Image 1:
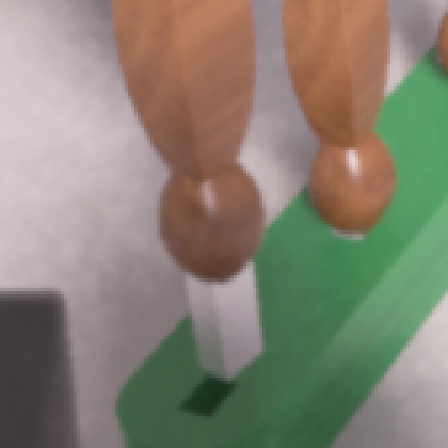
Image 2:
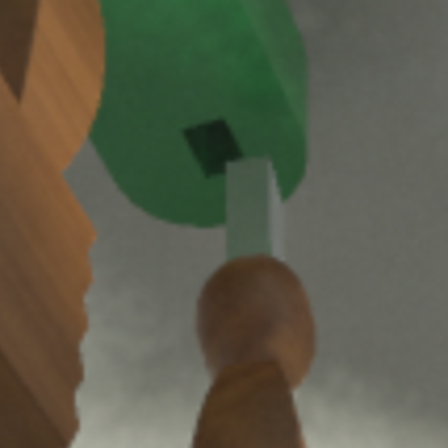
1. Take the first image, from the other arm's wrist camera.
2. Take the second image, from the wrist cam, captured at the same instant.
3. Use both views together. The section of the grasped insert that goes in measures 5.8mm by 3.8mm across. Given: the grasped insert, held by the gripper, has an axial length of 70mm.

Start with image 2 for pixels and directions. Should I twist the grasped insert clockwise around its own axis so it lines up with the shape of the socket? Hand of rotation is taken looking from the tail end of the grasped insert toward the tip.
no
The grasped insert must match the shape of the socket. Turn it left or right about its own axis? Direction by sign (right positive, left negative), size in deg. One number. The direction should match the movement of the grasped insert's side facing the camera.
-9
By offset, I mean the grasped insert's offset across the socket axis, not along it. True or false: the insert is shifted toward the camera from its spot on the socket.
True
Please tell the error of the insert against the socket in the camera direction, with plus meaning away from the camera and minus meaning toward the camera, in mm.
-2 mm
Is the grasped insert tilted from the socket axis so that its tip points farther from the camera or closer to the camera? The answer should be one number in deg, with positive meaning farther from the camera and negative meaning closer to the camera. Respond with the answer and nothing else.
+1
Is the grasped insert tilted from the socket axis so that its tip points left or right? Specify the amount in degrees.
1° left
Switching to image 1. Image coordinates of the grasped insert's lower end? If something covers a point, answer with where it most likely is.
(231, 360)
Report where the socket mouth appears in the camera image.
(208, 396)
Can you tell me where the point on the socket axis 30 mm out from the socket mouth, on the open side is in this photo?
(163, 162)
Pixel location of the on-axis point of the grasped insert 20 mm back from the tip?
(209, 201)
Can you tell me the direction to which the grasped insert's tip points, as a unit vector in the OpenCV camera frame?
[0.10, 0.74, 0.67]
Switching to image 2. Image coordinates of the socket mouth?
(215, 148)
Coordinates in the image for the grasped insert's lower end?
(254, 182)
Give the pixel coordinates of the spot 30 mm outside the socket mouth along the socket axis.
(206, 398)
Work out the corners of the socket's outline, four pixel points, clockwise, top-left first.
(180, 130), (224, 117), (249, 166), (206, 178)
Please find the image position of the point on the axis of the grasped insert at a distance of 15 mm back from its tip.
(255, 303)
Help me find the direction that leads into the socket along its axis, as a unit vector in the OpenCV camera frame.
[0.01, -0.76, 0.65]
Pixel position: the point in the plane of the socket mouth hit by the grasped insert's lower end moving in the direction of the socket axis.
(255, 135)
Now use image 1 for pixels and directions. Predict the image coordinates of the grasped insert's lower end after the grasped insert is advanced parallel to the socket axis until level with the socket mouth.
(239, 404)
